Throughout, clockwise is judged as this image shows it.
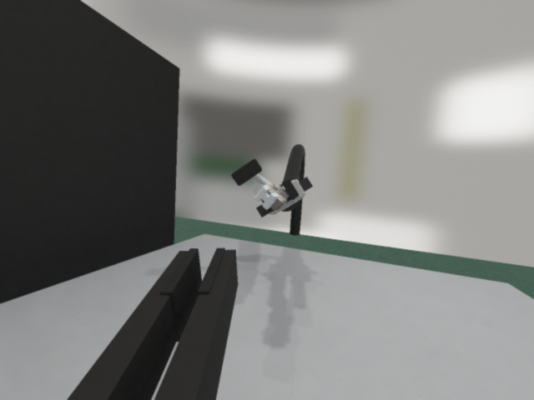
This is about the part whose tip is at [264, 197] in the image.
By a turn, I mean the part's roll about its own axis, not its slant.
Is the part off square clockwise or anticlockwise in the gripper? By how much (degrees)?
18° anticlockwise
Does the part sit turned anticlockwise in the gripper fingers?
yes
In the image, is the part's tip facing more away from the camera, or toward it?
toward
